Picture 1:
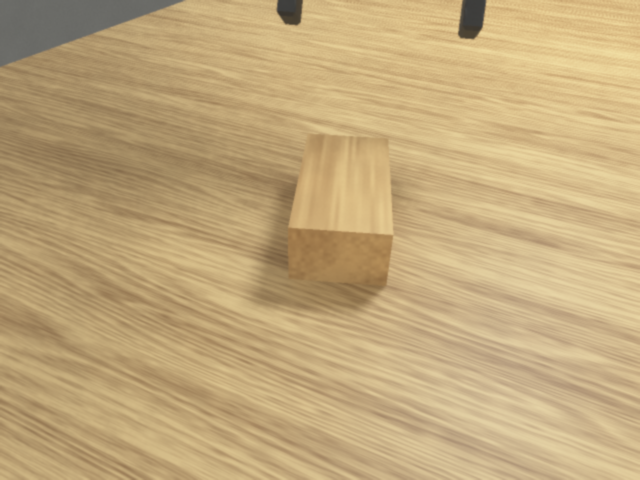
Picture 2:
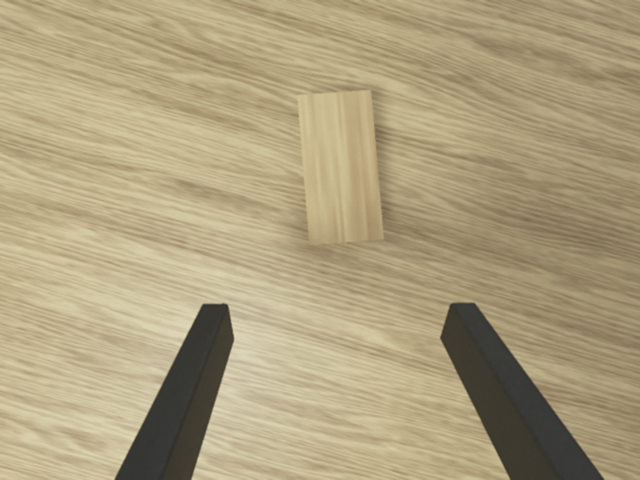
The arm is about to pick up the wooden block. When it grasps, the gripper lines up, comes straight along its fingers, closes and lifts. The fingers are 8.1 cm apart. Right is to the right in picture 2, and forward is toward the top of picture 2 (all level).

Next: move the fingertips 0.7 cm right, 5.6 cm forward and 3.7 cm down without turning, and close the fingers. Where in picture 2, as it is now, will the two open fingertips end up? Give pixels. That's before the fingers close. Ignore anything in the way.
[267, 192] and [424, 193]

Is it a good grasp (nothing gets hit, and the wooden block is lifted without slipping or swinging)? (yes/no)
no

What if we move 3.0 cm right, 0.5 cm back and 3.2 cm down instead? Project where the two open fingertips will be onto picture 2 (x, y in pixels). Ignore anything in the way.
[312, 313] and [473, 312]

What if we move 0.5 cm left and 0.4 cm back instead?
[219, 331] and [430, 330]
